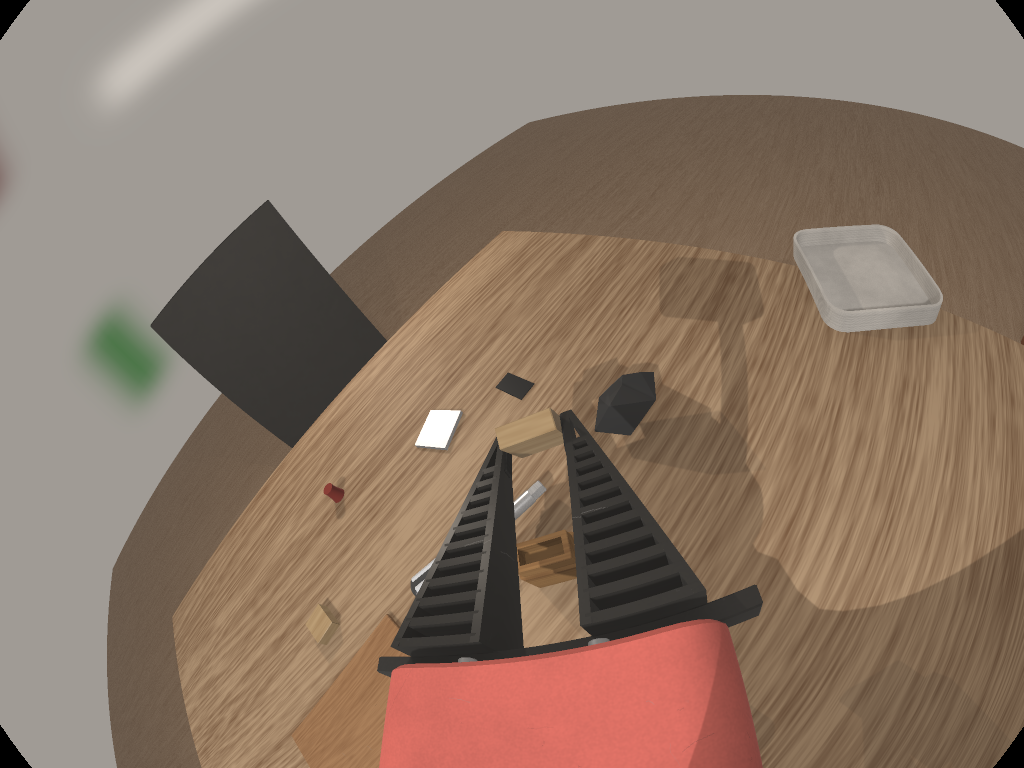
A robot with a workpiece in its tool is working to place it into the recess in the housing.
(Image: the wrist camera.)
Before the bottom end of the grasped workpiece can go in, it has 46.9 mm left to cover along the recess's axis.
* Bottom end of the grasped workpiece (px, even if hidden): (543, 440)
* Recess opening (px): (540, 551)
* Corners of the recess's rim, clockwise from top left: (517, 549), (560, 536), (564, 553), (519, 566)
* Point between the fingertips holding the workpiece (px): (535, 427)
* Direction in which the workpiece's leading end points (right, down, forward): [0.37, 0.31, 0.87]
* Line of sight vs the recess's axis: 26.8°
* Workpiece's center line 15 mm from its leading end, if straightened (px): (530, 422)
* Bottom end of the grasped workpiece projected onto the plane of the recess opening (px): (575, 482)
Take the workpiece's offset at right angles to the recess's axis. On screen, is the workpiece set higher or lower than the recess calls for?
higher
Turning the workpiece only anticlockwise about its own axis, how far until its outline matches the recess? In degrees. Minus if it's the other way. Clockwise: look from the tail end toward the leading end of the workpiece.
1.5
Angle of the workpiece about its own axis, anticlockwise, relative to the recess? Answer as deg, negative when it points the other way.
-1.5
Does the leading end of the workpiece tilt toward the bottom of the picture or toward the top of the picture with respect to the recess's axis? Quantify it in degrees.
20.8° up
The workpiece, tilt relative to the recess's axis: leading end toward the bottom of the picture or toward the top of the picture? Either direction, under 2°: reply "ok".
Up
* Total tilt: 20.9°
